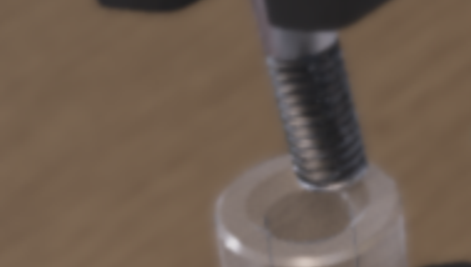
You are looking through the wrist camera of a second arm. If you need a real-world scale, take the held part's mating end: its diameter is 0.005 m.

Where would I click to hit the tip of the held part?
(332, 172)

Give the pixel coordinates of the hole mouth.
(307, 201)

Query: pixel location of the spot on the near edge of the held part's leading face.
(335, 192)

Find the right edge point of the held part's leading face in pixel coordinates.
(369, 164)

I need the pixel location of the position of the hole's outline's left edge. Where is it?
(262, 206)

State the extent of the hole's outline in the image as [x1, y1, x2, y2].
[262, 175, 351, 229]

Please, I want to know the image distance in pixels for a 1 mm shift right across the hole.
15.7

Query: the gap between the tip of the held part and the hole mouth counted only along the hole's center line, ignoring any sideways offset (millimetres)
0

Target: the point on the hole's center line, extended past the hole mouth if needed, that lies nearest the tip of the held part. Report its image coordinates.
(306, 195)

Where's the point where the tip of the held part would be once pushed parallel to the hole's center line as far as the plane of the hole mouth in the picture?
(333, 178)

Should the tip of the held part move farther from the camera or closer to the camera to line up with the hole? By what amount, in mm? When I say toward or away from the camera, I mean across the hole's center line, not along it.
2 mm closer

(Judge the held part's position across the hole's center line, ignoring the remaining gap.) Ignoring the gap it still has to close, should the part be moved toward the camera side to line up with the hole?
Yes

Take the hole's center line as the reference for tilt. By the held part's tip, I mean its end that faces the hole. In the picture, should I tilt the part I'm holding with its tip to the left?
Yes

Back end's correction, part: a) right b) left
a

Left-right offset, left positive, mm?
-2 mm

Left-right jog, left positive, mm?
2 mm

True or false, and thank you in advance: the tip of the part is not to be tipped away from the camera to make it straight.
False
